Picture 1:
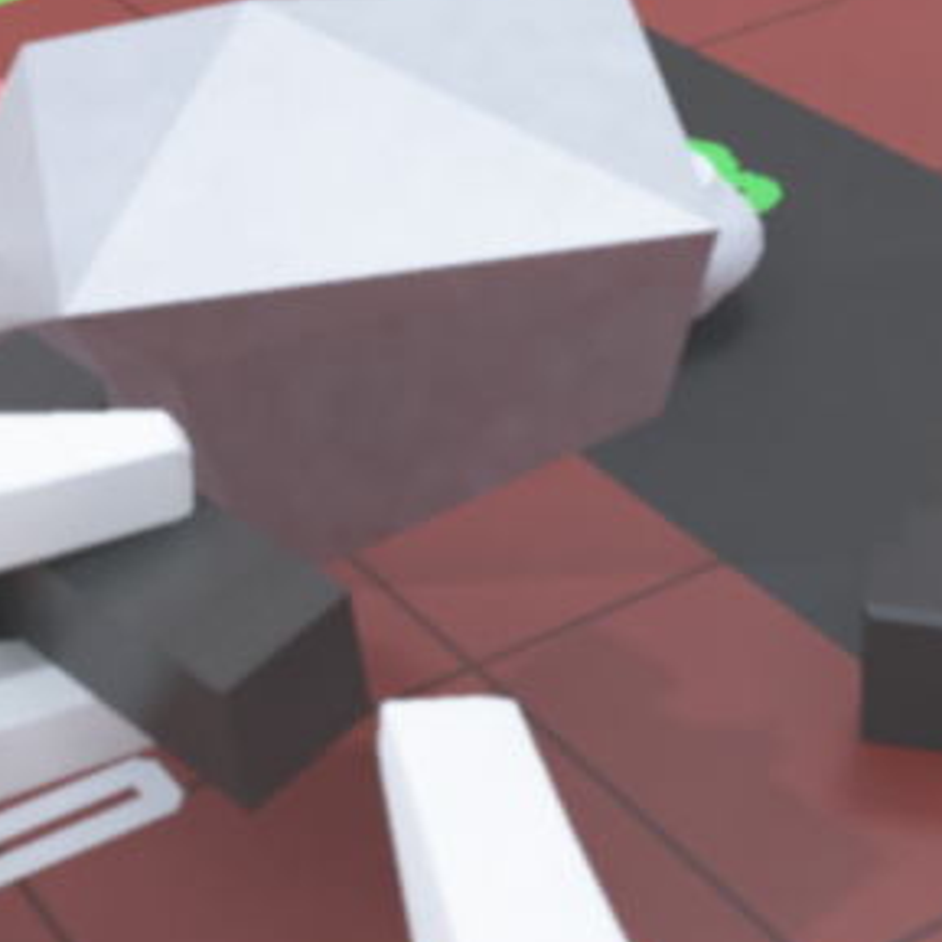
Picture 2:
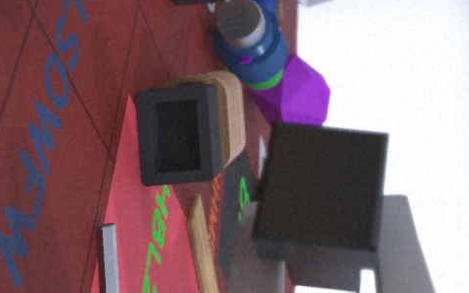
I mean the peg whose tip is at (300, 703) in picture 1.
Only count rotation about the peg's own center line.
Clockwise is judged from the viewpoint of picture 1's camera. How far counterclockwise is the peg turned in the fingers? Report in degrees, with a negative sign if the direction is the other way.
9.9

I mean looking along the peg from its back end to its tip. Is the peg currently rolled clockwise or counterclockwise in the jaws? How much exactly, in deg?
clockwise, 9.9°
